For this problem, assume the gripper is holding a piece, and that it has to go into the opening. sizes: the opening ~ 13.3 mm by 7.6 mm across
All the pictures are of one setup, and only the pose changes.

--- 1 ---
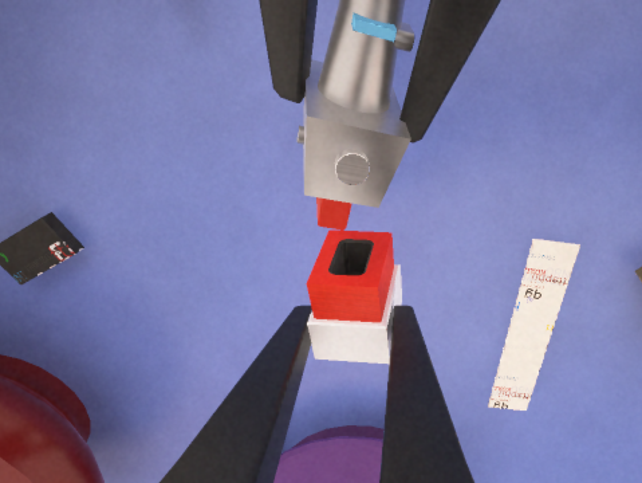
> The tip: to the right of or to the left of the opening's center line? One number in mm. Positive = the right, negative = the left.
-3.3
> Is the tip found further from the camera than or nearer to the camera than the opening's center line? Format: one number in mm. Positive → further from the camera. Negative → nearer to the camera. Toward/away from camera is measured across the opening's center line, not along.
-3.0
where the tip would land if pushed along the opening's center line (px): (338, 265)

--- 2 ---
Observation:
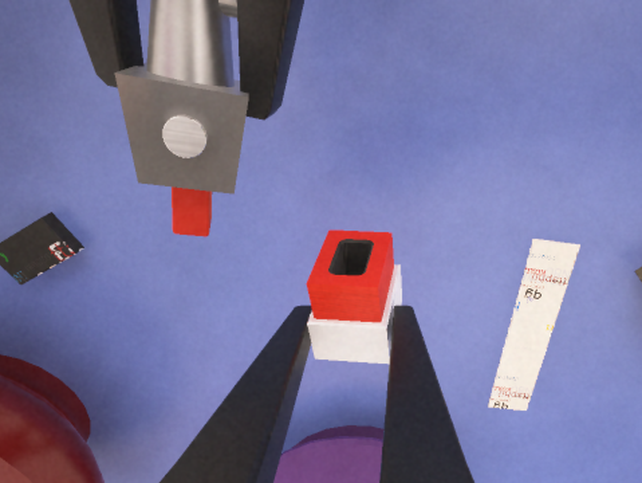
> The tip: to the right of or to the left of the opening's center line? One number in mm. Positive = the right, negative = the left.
-30.0
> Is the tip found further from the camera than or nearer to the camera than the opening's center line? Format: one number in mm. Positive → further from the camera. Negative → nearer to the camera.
-7.6
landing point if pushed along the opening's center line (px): (223, 304)

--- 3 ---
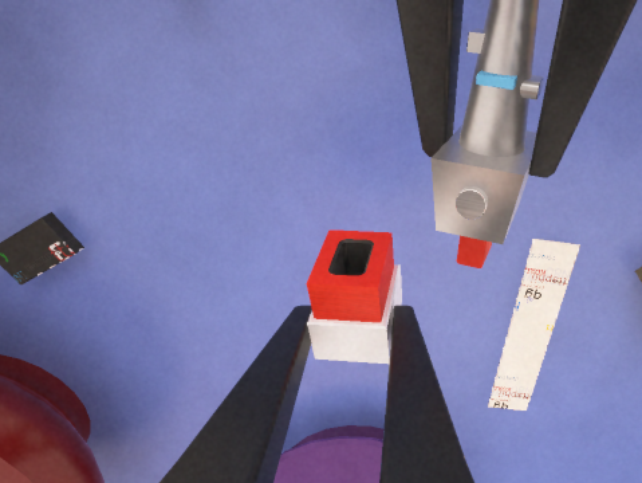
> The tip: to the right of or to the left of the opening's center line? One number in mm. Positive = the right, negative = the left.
28.9
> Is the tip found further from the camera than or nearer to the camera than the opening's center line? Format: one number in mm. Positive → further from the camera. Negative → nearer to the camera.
-3.6
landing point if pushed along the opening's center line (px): (473, 261)

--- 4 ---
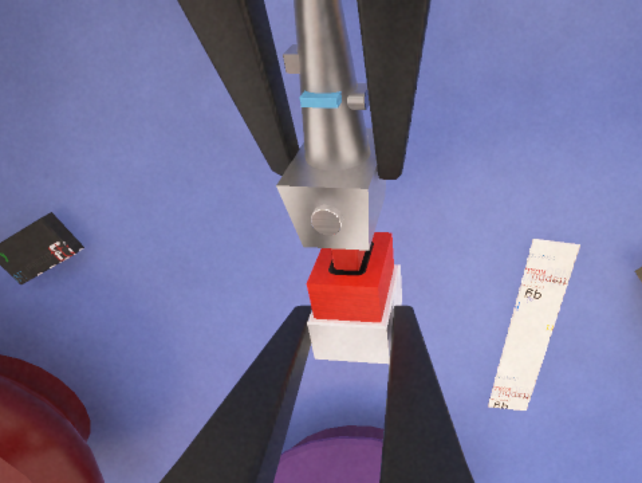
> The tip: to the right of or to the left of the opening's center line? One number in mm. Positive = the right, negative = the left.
0.0
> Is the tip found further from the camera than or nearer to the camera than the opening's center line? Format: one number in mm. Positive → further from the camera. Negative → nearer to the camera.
0.0
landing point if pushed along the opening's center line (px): (351, 256)

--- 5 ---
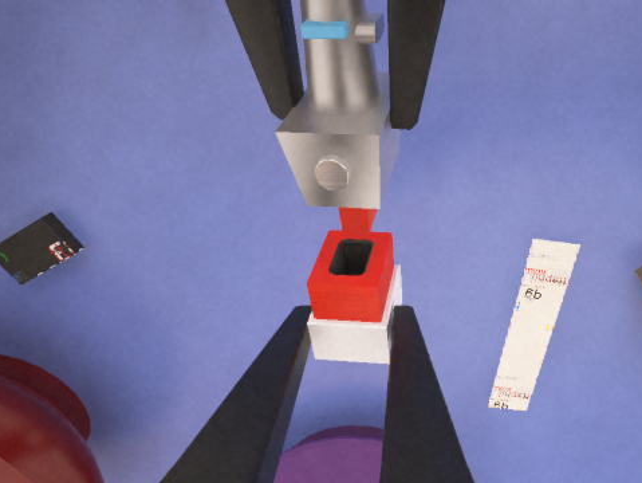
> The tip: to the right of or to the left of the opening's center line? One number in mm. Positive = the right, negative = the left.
3.2
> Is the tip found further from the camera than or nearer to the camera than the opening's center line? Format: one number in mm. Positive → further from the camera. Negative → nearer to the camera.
-3.8
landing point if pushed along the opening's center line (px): (366, 264)

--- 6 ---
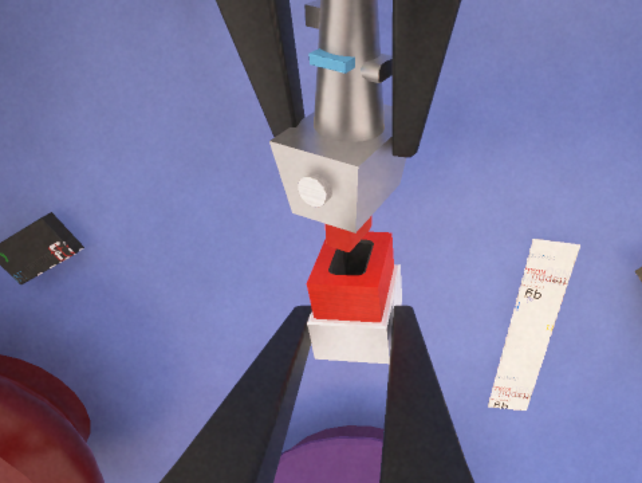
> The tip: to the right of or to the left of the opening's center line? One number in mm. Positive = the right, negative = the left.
0.1
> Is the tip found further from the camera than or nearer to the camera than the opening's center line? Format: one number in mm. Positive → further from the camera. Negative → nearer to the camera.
-2.1
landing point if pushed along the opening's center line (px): (352, 261)

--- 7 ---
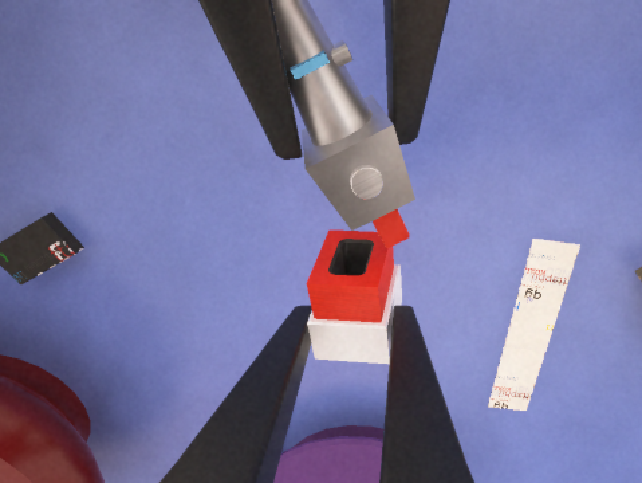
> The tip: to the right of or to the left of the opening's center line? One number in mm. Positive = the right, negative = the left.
10.3
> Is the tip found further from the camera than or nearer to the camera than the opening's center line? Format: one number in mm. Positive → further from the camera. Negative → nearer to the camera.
-2.4
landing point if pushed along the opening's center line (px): (395, 258)

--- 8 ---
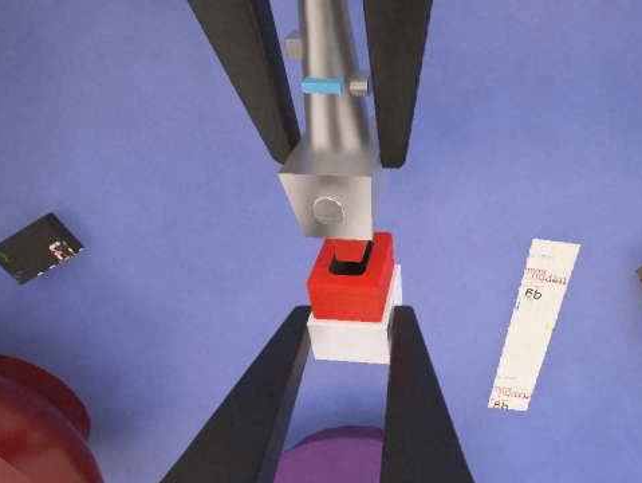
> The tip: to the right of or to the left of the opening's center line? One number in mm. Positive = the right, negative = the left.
0.8
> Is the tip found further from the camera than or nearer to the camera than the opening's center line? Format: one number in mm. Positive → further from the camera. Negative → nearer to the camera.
0.0
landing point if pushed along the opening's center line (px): (354, 256)
